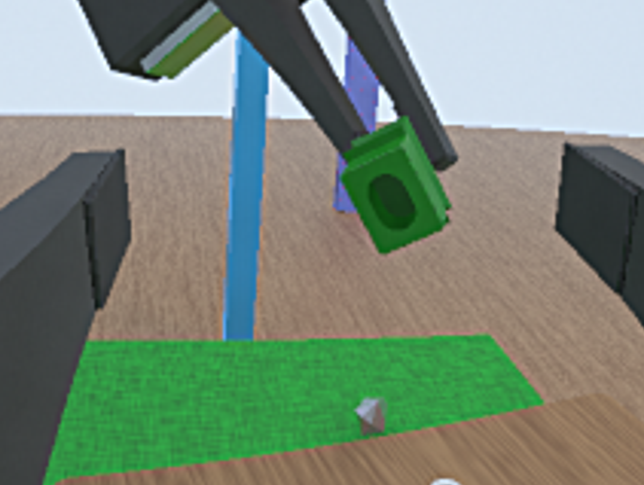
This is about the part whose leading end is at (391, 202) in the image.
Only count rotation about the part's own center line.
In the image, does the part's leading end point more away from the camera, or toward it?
toward
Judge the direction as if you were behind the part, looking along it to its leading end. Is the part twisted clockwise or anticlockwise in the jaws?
anticlockwise
